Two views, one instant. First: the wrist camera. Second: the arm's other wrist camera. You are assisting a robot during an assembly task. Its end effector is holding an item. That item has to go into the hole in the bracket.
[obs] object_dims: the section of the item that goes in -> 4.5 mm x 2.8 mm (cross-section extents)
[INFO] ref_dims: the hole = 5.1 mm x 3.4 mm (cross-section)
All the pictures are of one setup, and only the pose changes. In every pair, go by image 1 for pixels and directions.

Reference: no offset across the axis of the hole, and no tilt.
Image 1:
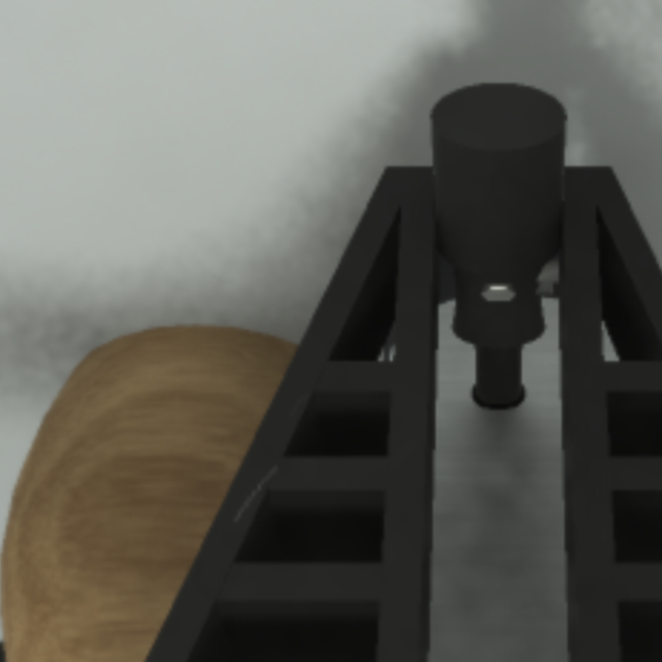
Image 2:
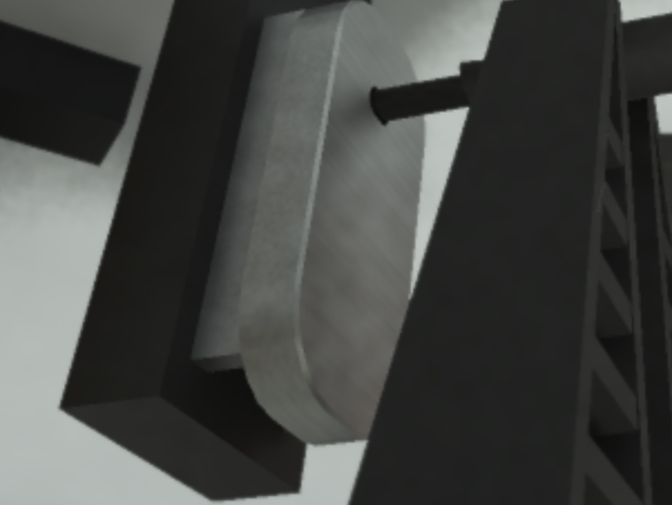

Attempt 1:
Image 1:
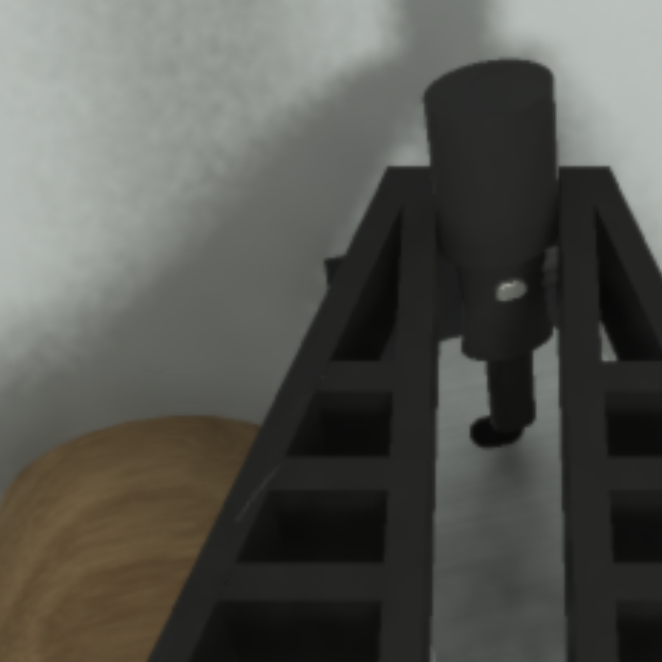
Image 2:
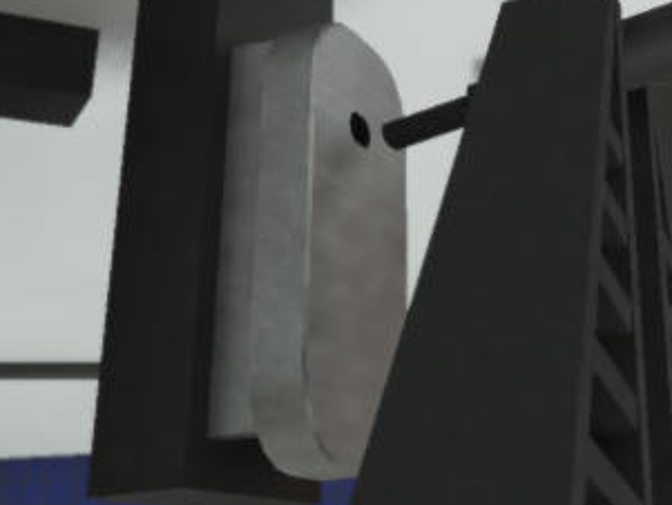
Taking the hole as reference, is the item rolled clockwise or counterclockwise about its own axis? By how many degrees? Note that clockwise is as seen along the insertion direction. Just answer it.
Counterclockwise, 4°
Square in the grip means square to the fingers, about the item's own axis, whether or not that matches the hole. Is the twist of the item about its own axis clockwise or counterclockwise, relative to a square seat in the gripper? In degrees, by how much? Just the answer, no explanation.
Counterclockwise, 17°
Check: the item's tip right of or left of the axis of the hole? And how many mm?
Right, 1.7 mm
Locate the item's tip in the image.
(513, 419)
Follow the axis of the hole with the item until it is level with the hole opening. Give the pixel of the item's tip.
(513, 435)

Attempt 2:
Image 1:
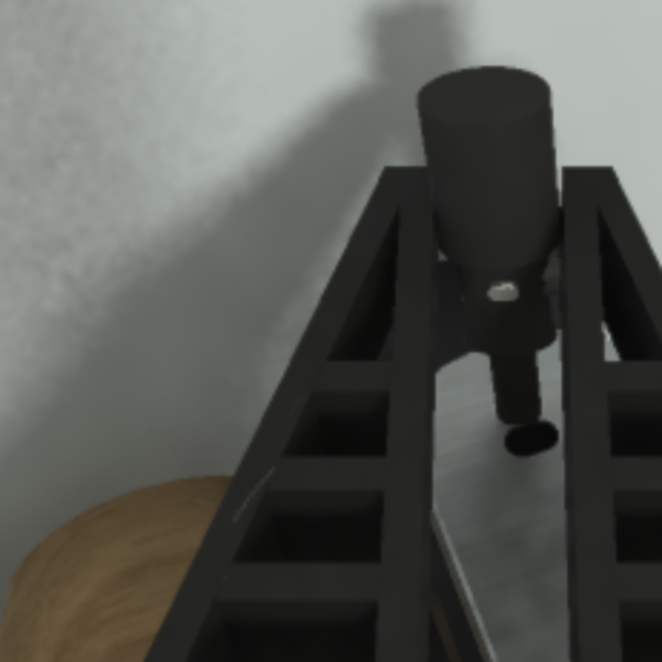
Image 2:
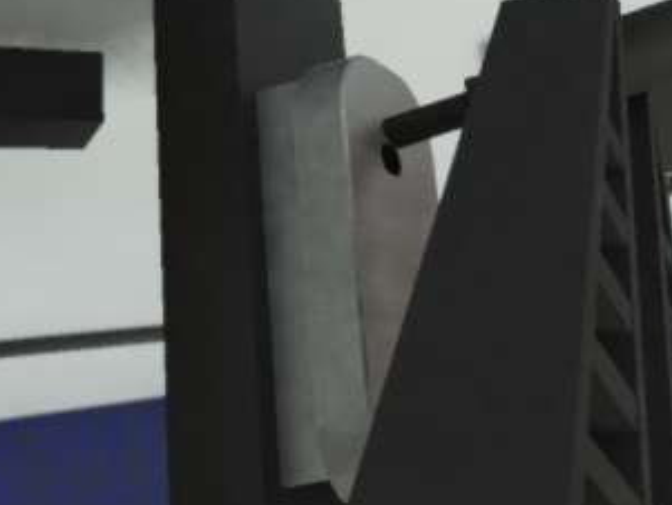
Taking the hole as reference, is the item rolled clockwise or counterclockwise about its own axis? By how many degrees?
Clockwise, 20°
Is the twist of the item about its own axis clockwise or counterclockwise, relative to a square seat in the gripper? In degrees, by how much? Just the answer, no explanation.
0°
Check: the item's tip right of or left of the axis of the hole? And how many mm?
Left, 1.1 mm
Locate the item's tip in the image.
(519, 413)
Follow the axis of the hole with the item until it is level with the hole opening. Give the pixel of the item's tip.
(519, 414)

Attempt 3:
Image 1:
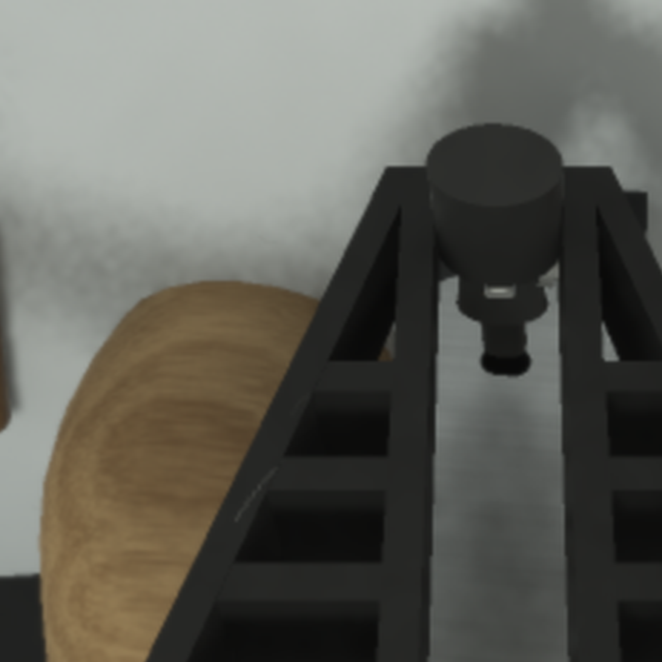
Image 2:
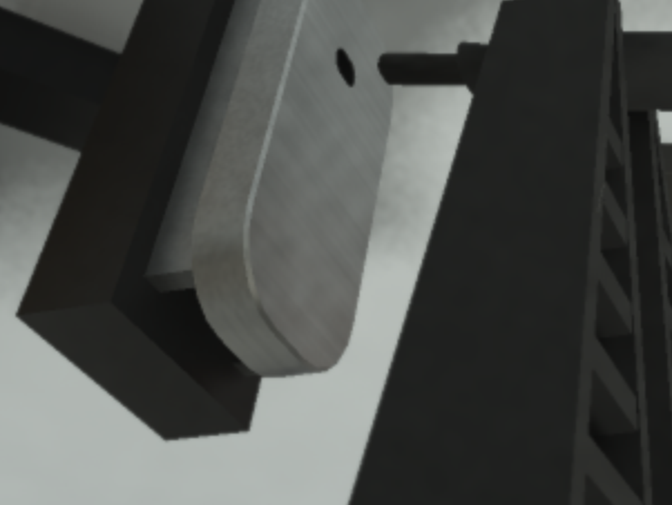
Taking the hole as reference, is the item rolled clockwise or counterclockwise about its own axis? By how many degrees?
Counterclockwise, 2°
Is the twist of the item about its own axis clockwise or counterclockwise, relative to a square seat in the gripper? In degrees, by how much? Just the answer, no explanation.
Clockwise, 3°
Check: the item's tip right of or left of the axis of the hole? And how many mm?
Left, 0.1 mm
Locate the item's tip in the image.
(504, 344)
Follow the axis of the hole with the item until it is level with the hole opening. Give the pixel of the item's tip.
(504, 373)

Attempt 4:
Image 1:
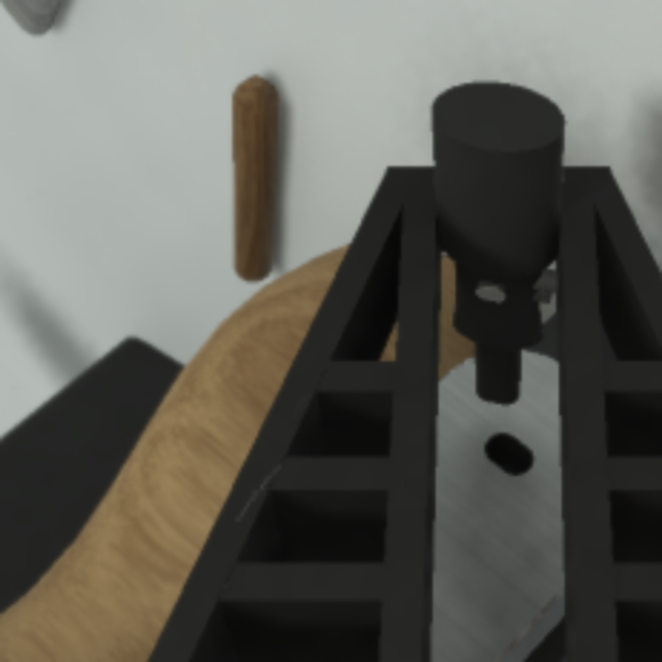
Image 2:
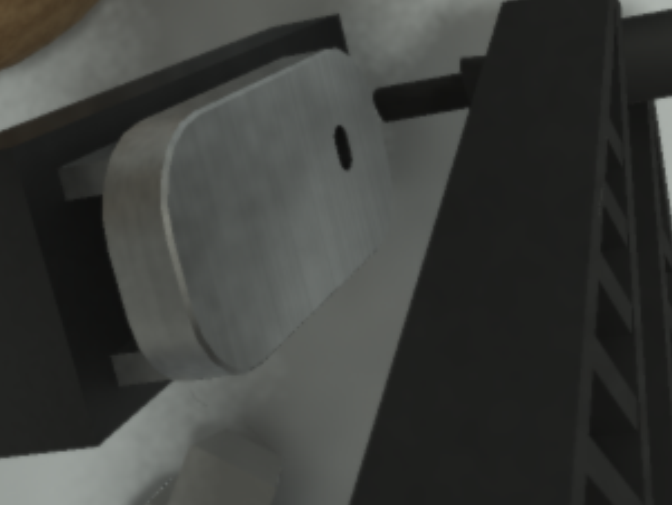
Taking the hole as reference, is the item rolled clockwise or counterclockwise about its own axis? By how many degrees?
Counterclockwise, 29°
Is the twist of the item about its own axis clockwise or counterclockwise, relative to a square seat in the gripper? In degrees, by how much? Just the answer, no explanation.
Clockwise, 13°
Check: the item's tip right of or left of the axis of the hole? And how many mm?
Left, 1.1 mm
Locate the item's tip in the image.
(498, 392)
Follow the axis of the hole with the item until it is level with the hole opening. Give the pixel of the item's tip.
(498, 416)

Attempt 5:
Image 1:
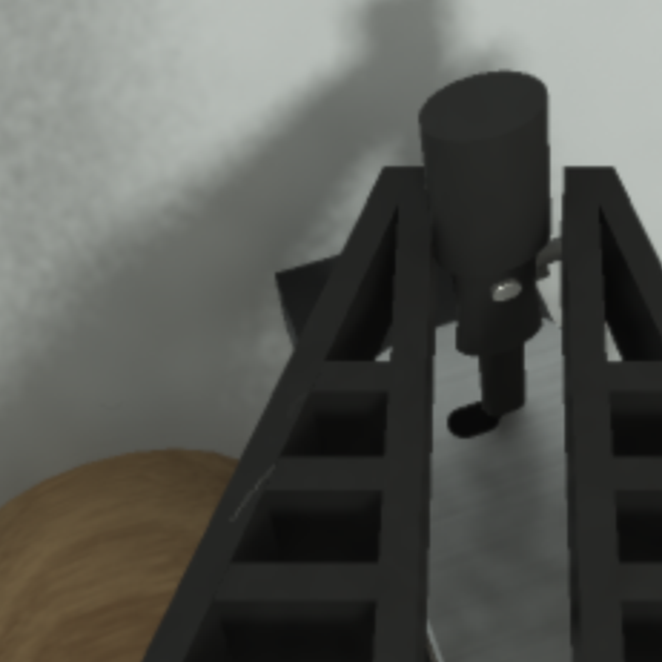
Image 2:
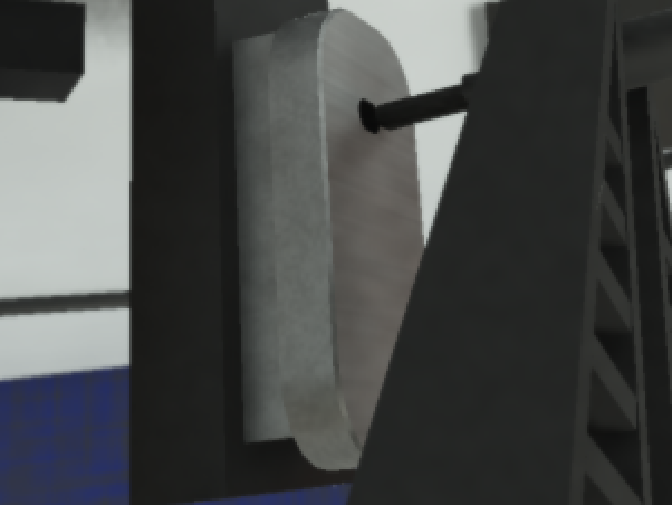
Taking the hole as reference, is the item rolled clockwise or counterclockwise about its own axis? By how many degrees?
Counterclockwise, 3°
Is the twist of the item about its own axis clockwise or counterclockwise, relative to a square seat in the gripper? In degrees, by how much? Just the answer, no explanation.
Counterclockwise, 23°
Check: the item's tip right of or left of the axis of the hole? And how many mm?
Right, 3.1 mm
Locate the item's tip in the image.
(504, 402)
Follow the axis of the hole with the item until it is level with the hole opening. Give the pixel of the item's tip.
(504, 404)
